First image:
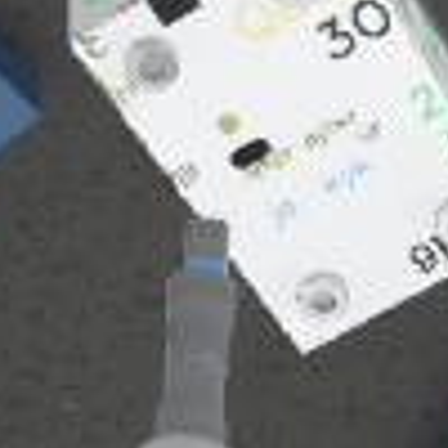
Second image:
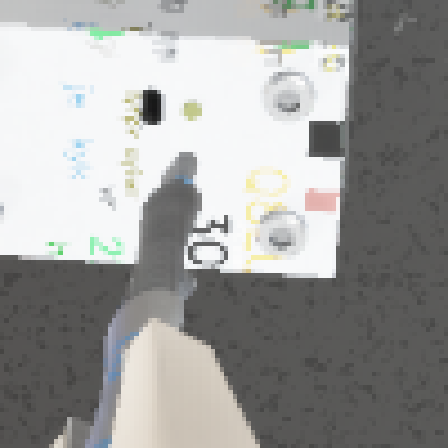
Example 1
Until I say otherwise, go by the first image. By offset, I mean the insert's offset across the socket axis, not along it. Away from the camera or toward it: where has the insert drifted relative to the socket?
Toward it

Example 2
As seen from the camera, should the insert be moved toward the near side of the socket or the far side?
far

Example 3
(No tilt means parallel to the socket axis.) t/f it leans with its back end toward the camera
false

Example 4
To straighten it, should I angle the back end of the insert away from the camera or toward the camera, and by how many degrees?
Toward the camera, 3 degrees

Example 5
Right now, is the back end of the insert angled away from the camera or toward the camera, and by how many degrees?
Away from the camera, 3 degrees

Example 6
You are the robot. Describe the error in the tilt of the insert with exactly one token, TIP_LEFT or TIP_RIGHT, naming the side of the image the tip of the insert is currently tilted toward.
TIP_RIGHT

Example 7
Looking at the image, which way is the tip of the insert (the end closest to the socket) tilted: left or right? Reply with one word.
right

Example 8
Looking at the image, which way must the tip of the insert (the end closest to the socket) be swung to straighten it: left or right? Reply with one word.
left

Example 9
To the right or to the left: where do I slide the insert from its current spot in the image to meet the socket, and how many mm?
To the right, 4.6 mm

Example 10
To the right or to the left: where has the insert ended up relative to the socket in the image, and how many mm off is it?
To the left, 4.6 mm

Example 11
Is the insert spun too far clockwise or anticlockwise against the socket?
clockwise
